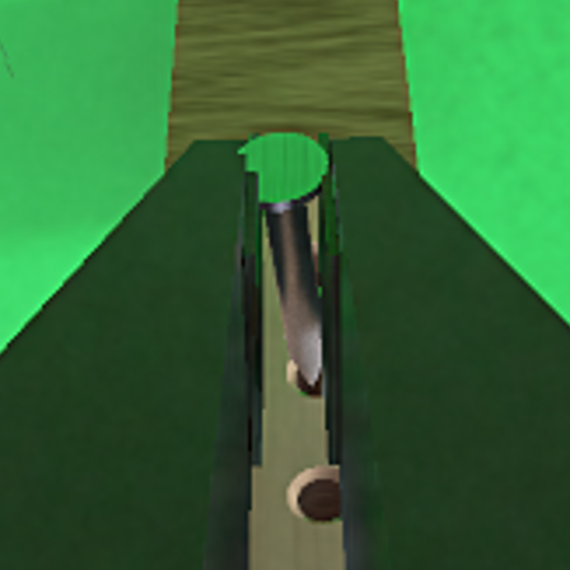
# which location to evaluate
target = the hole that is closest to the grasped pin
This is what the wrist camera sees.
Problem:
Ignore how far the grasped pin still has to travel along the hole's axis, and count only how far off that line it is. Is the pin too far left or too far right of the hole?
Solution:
left

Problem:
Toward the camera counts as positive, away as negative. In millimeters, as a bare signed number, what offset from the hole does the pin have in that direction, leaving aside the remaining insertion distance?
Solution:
2.4

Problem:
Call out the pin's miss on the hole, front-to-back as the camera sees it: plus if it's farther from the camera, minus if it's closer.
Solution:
-2.4 mm

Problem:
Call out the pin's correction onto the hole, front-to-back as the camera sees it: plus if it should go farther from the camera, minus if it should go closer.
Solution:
+2.4 mm

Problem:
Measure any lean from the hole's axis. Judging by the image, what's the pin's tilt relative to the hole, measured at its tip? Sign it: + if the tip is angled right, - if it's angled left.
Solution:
3°
